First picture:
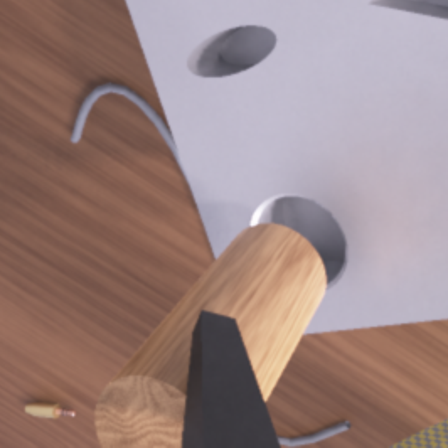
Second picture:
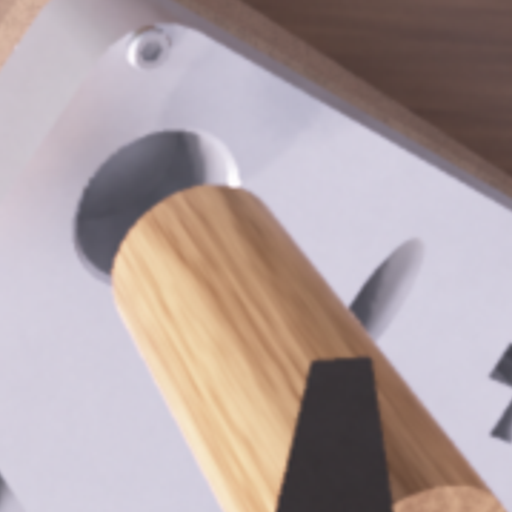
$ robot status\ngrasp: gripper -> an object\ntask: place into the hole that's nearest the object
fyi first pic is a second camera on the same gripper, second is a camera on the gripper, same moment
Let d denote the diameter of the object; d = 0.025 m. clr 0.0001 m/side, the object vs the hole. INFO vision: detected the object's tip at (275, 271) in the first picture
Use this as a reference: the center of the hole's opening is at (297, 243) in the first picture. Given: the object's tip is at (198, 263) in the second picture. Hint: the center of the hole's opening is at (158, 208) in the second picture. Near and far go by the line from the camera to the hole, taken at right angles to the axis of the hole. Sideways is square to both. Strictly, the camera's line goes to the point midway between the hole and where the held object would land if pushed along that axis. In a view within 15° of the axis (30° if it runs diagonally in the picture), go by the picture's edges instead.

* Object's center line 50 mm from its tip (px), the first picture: (185, 400)
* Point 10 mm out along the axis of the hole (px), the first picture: (282, 259)
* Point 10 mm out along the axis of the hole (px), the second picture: (187, 242)
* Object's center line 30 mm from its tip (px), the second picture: (284, 396)
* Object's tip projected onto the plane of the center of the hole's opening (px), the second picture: (152, 208)
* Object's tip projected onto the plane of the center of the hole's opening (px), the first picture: (299, 246)

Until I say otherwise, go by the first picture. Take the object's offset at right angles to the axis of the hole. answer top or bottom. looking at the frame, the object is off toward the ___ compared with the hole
bottom

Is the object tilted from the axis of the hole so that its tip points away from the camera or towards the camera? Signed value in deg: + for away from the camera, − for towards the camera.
0

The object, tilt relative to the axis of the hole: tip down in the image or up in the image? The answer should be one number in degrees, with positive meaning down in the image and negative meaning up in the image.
-6

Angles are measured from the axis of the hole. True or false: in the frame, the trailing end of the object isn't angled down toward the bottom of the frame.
False
